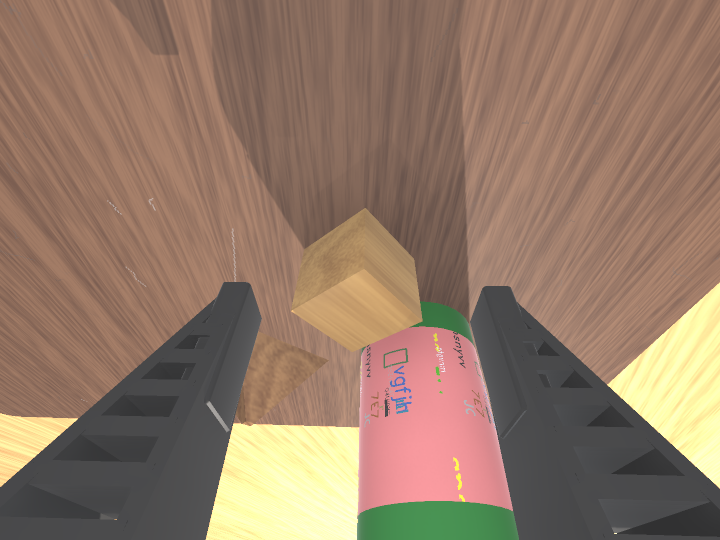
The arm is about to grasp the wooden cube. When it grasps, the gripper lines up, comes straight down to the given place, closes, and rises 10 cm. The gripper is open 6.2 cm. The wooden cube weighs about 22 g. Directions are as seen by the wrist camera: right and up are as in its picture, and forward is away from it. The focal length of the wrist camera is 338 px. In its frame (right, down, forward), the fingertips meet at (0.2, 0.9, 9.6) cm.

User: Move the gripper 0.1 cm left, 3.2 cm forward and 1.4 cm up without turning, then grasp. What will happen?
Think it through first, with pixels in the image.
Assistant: Open fingertips: (281, 257) and (444, 260)
Their height above the table: 1.3 cm
Way in: clear.
The fingers overlap it by 2.0 cm from their tips.
Width at the pads: 4.4 cm
Once gripped, the pads press on it about 15° from head-on.
Weight: about 22 g
Center of mass: (358, 282), 0.9 cm horizontally from the middle of where it's gripped
The pads can hold that.
Answer: It's held firmly, and lifts cleanly.
